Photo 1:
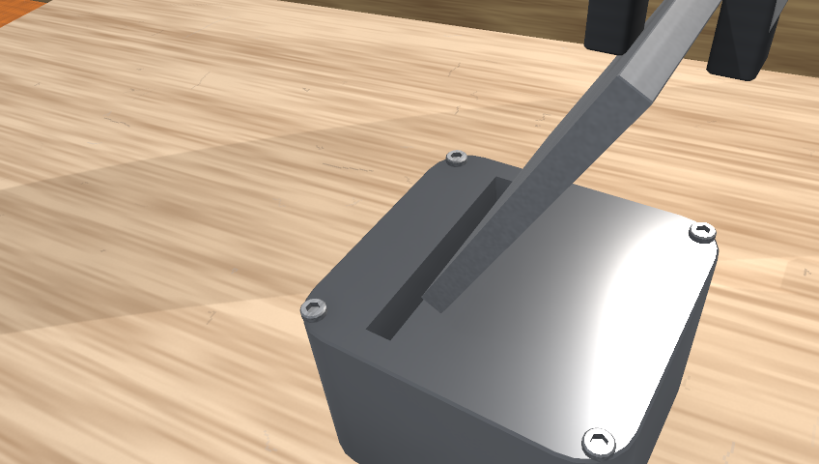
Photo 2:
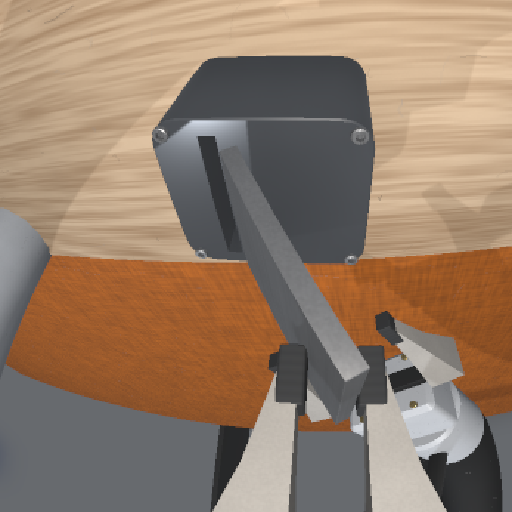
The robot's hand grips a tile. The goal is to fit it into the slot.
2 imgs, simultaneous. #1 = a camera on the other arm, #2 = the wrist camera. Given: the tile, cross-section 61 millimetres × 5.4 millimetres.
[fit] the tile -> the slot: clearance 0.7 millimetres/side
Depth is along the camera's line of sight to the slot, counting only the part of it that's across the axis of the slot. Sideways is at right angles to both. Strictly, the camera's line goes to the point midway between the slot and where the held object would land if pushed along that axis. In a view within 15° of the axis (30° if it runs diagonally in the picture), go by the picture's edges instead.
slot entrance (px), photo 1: [449, 249]
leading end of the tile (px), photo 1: [500, 215]
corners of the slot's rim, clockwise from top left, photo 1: [496, 176], [518, 183], [390, 340], [365, 329]
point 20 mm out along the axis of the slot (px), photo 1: [444, 185]
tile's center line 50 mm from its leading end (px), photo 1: [621, 81]
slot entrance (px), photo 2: [222, 202]
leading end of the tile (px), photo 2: [242, 214]
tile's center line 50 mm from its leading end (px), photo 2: [306, 334]
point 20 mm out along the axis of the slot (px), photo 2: [209, 242]
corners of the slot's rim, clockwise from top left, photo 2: [196, 136], [215, 136], [243, 252], [228, 251]
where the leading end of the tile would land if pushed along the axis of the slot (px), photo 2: [247, 193]
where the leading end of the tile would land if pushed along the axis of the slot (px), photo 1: [500, 250]
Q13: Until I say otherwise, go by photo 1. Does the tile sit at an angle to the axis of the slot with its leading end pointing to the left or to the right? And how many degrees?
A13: left, 23.8°
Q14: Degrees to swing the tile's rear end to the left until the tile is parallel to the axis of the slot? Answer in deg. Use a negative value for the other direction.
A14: 23.8
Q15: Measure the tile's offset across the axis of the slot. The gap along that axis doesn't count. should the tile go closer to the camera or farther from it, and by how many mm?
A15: farther from the camera, 1 mm
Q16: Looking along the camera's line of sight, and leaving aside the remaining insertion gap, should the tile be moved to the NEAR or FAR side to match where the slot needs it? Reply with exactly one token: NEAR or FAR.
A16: FAR
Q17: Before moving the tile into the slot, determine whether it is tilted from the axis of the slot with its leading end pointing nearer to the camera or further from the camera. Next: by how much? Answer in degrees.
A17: further, 19.5°
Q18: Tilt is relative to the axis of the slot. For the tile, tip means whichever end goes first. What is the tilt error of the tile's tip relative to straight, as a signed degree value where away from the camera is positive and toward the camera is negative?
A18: +19.5°
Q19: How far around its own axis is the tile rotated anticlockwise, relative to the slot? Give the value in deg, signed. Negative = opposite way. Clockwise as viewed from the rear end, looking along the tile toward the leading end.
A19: 0.0
